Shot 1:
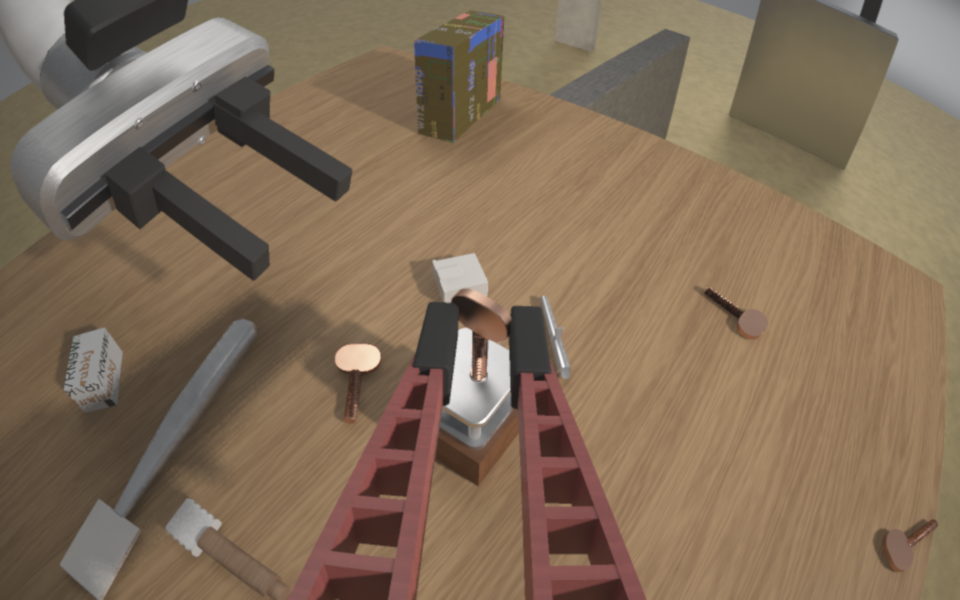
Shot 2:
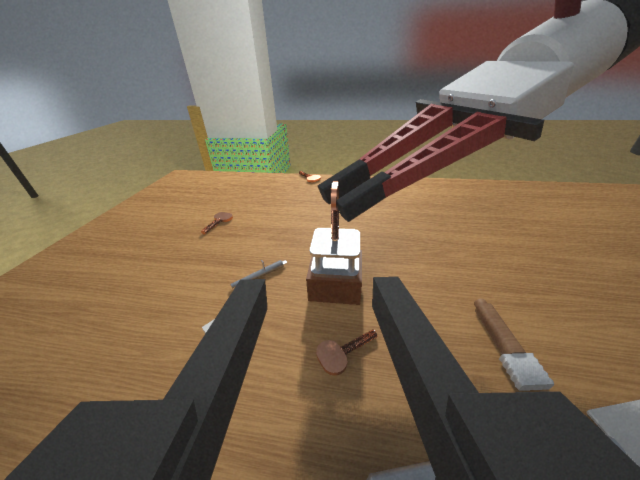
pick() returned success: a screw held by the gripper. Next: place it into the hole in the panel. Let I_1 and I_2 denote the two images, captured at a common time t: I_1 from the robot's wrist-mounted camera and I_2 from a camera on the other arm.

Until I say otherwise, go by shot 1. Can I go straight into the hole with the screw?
Yes. It's lined up and straight, so slide it straight in.
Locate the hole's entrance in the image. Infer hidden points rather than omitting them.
x=478, y=375
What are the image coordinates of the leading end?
x=478, y=375
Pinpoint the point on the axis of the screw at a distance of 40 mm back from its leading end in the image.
x=481, y=304
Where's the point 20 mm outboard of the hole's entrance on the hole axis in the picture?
x=480, y=343
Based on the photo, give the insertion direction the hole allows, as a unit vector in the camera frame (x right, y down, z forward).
[-0.02, 0.67, 0.74]
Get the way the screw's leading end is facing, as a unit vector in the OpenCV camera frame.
[-0.02, 0.67, 0.74]
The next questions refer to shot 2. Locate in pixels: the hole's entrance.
x=335, y=238
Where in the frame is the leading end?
x=335, y=237
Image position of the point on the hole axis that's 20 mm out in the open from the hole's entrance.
x=335, y=214
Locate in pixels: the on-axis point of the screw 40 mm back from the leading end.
x=335, y=188
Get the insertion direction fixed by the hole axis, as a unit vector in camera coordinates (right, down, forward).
[0.03, 0.81, 0.58]
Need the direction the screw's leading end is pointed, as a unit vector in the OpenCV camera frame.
[0.03, 0.81, 0.58]
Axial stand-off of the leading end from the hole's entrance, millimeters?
0.1 mm
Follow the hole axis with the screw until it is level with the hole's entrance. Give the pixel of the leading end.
x=335, y=238
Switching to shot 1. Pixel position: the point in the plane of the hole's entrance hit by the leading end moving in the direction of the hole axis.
x=478, y=375
